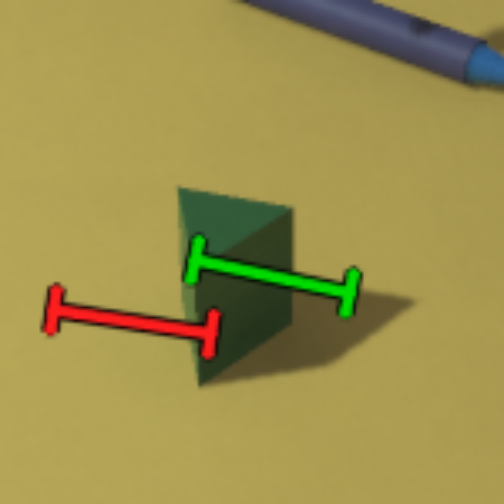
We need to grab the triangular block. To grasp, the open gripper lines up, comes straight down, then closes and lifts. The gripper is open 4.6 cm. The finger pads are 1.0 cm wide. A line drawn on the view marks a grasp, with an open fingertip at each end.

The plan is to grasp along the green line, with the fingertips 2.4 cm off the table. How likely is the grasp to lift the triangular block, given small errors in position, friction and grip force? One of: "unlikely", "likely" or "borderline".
unlikely
